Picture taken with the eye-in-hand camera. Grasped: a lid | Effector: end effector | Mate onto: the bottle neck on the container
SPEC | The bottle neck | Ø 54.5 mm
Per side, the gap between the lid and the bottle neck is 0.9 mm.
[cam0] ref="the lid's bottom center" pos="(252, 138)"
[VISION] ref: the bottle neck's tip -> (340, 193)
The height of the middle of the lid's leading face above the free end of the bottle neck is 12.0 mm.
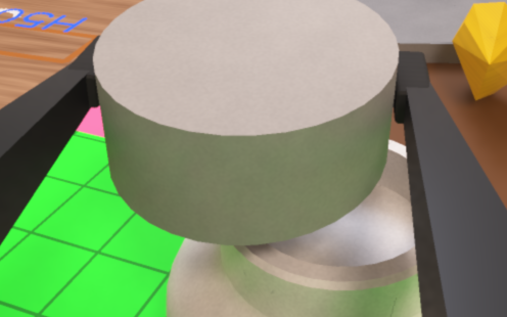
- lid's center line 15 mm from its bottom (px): (252, 83)
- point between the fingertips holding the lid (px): (260, 57)
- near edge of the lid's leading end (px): (239, 246)
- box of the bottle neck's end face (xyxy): [225, 130, 454, 281]
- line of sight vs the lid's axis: 51°
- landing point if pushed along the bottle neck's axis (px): (253, 182)
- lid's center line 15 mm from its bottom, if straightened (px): (252, 79)
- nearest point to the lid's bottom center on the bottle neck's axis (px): (342, 149)

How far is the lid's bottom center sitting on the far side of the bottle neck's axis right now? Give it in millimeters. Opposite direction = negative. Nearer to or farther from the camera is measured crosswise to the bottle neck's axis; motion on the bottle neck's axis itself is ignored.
4.1

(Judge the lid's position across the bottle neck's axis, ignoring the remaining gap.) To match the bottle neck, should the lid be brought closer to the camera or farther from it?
Closer

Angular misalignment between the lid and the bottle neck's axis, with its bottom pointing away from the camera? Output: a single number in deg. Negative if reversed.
6

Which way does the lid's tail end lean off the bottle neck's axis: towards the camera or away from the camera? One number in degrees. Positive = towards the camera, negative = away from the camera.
6
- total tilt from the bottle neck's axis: 6°
